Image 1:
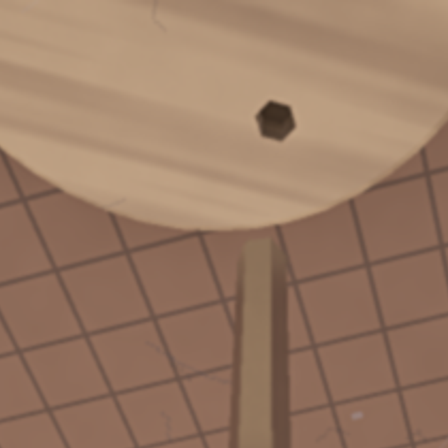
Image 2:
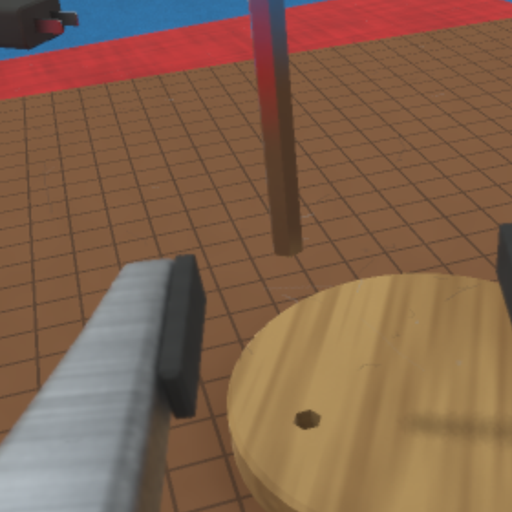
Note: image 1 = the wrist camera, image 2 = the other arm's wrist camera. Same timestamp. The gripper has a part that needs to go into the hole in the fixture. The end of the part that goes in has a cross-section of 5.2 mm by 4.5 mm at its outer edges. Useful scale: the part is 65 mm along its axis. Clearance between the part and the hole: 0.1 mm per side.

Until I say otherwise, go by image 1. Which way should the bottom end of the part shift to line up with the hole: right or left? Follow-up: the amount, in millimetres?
right, 0.8 mm
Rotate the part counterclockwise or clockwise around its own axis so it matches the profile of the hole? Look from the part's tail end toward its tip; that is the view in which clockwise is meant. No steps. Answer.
clockwise
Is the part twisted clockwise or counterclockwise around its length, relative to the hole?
counterclockwise
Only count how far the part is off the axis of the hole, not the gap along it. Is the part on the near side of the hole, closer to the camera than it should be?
No
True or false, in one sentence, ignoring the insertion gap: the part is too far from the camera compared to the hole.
True, it is too far from the camera.
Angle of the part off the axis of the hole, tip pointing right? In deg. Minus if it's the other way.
-1
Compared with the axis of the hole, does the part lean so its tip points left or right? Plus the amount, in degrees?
left, 1°
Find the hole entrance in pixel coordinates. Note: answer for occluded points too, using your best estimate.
(275, 121)
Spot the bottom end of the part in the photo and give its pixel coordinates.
(261, 258)
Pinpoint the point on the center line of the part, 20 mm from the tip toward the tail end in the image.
(260, 359)
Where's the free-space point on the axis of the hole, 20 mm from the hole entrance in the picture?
(272, 185)
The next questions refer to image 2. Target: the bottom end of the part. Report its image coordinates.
(288, 250)
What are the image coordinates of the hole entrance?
(307, 419)
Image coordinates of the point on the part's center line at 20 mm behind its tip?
(277, 135)
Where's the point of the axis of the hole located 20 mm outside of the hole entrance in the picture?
(300, 333)
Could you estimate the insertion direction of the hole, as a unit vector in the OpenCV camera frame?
[0.07, 0.84, 0.54]
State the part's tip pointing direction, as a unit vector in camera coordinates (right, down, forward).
[0.07, 0.83, 0.56]
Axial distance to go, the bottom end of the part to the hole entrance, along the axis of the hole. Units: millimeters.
36.2 mm
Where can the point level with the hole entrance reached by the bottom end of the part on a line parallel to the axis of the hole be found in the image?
(301, 416)
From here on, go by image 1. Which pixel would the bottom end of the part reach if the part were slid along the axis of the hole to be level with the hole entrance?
(269, 129)
